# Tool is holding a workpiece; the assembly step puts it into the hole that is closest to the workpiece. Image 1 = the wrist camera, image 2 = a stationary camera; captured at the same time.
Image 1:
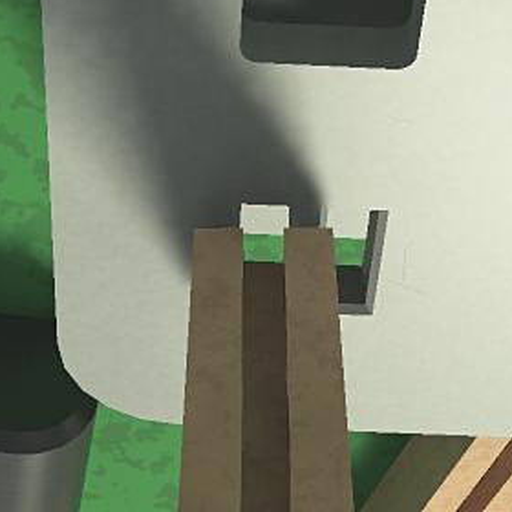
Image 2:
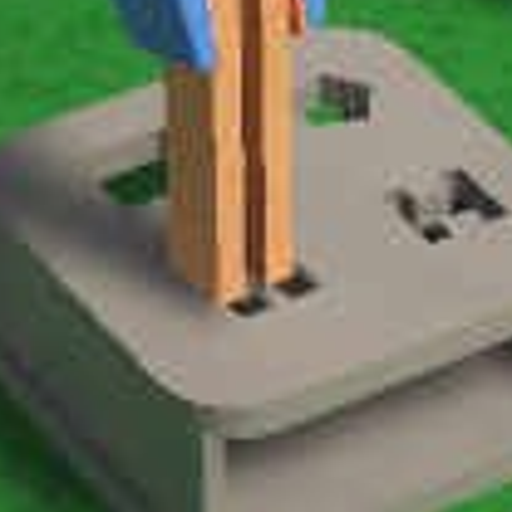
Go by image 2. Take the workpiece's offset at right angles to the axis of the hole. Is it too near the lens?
Yes
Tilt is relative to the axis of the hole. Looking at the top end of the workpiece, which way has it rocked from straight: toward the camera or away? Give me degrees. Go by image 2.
Away from the camera, 2°
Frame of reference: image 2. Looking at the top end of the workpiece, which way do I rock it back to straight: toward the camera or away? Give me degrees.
Toward the camera, 2°
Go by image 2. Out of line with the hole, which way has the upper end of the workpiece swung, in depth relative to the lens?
Away from the lens
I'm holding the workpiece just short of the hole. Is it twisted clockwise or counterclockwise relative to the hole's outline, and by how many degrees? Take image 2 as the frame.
Counterclockwise, 4 degrees.
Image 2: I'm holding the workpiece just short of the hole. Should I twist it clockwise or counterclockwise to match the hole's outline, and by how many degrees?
Clockwise, 4 degrees.
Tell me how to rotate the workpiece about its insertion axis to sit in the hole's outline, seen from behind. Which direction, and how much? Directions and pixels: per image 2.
Clockwise, 4 degrees
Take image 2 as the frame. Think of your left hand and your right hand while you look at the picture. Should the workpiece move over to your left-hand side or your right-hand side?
It should move over to the right-hand side.
